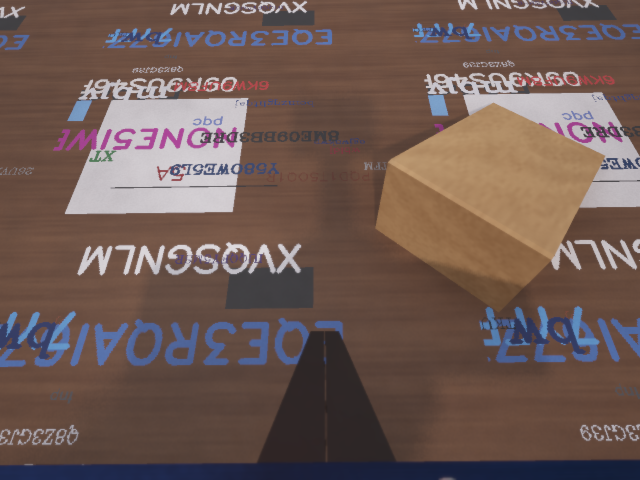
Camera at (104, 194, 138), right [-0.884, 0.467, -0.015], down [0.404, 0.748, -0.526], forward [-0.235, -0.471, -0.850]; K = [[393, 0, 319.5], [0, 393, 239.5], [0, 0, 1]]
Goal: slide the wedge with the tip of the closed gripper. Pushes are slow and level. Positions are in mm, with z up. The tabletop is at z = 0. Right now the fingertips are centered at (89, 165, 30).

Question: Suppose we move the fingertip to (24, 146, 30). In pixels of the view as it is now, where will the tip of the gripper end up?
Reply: (467, 205)

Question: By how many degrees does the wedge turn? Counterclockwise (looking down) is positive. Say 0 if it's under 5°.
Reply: 0
